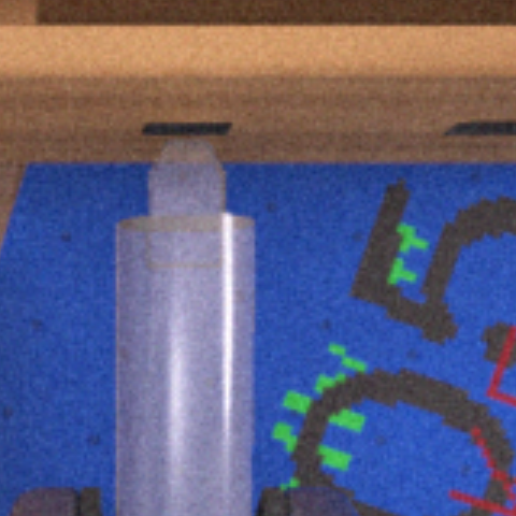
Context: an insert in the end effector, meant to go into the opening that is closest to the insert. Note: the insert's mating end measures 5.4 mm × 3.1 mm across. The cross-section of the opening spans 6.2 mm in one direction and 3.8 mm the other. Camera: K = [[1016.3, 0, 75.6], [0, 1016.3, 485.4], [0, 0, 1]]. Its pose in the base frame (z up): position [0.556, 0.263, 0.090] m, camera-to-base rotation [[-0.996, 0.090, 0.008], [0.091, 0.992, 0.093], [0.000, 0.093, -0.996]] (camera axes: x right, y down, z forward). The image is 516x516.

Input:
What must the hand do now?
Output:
It's lined up and straight, so guide it straight in.

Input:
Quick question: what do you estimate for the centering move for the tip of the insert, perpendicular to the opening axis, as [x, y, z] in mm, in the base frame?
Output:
[0.0, 0.0, -0.3]

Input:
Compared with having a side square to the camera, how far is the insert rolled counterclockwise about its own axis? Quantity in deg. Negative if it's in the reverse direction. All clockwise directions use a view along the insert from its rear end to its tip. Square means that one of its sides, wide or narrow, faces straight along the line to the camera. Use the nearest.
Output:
-6.1

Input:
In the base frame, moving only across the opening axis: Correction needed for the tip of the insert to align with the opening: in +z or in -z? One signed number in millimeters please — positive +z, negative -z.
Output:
-0.3

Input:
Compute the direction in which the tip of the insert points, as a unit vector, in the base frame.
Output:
[-0.09, -1.00, 0.00]
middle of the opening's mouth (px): (186, 129)
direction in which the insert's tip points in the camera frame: [0.00, -1.00, -0.09]
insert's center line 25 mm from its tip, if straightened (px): (183, 485)
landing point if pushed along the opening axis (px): (186, 128)
